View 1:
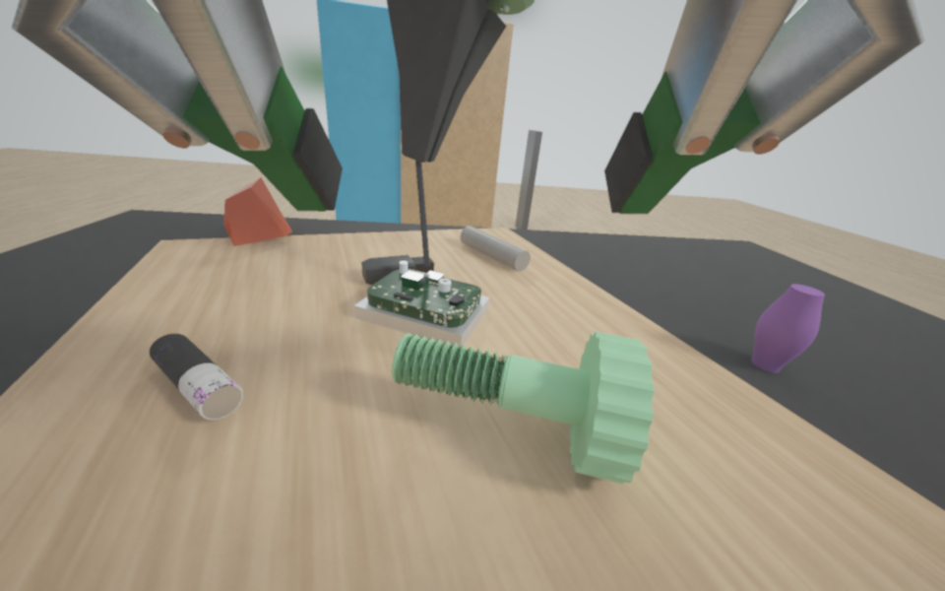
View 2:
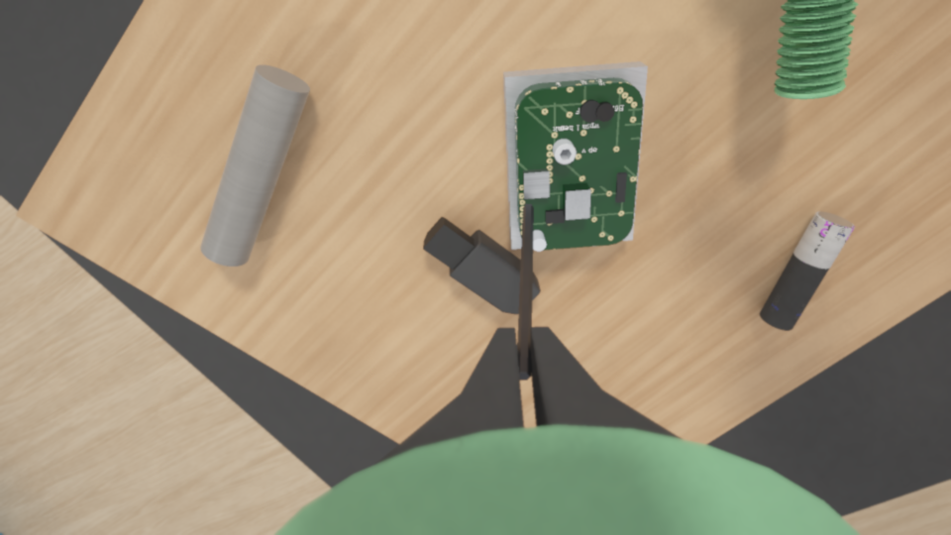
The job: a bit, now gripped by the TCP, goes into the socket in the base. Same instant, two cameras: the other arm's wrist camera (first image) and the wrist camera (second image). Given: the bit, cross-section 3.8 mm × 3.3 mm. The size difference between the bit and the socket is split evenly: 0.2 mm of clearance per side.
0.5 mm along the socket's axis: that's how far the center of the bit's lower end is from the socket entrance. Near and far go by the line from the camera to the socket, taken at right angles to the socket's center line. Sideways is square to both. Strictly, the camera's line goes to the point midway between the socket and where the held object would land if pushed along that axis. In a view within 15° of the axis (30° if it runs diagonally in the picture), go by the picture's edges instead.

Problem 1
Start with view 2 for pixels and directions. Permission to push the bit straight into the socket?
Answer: No. Swing the bit's tail end 11° right and 8° toward the camera, pivoting on its tip. Move the bit 18.0 mm right and 12.8 mm toward the camera. Then push it straight in.

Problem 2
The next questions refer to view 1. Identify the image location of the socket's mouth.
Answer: (444, 280)

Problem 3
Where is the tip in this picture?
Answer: (427, 266)

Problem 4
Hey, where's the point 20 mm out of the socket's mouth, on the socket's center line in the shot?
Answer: (446, 248)

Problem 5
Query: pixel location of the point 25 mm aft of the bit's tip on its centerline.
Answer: (423, 226)

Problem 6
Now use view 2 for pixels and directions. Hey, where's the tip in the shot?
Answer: (528, 207)

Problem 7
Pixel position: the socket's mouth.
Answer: (565, 154)

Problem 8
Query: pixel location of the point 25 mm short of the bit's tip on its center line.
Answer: (527, 253)

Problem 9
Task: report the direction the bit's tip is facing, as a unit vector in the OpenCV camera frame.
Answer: [0.09, -0.67, 0.74]

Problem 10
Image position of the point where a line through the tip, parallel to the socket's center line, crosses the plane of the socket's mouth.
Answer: (528, 206)

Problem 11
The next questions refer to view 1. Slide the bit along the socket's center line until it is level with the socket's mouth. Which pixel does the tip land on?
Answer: (427, 267)

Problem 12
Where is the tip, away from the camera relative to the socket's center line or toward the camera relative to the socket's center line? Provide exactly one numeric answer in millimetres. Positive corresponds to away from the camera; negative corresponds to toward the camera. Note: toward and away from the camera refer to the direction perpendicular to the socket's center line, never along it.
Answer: 19.1
